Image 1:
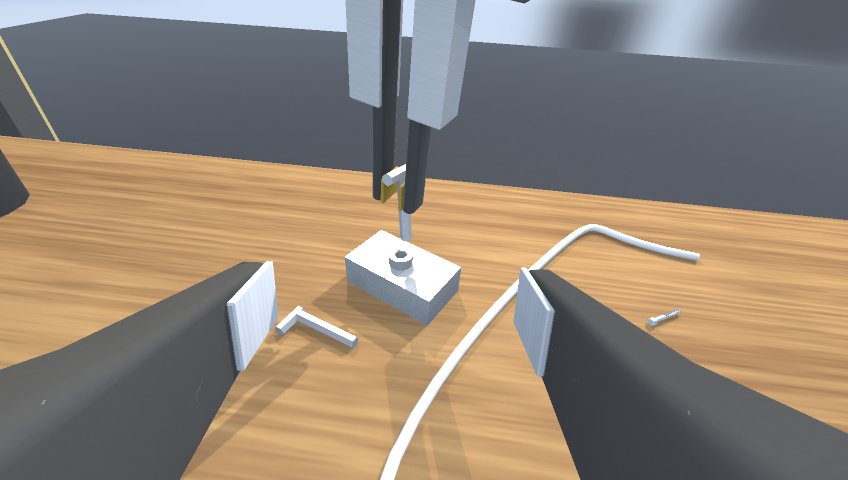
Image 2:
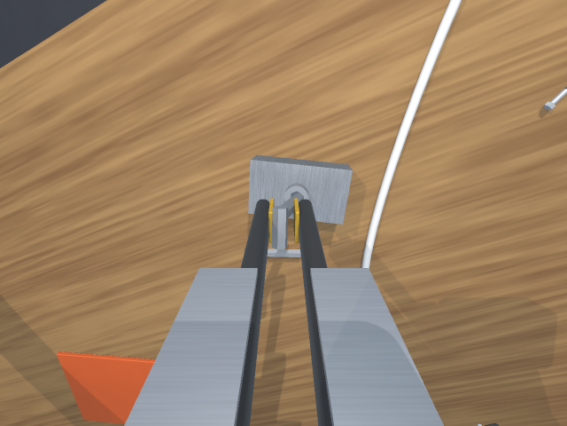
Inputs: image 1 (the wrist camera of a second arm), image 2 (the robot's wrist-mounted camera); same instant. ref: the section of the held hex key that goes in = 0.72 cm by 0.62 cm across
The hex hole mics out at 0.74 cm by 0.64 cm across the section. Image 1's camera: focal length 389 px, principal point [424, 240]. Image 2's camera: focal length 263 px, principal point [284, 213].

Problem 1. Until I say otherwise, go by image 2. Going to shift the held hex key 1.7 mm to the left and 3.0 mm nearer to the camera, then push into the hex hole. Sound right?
Not yet. That move goes the wrong way. Tilt the held hex key's rear end 10° to the right and 6° further from the camera, pivoting on its tip. Twist it 5° clockwise, as seen from its rear end. Move the held hex key 1.7 mm to the left and 3.0 mm further from the camera. Then guide it straight in.
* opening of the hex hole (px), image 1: [400, 254]
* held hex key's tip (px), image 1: [406, 239]
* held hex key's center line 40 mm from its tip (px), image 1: [402, 176]
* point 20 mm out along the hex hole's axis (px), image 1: [401, 228]
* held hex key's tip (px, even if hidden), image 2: [298, 198]
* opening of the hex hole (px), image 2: [296, 197]
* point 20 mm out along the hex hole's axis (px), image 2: [294, 208]
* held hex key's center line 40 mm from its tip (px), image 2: [281, 214]
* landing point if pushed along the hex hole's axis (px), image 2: [299, 193]
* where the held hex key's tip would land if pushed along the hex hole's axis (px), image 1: [406, 252]
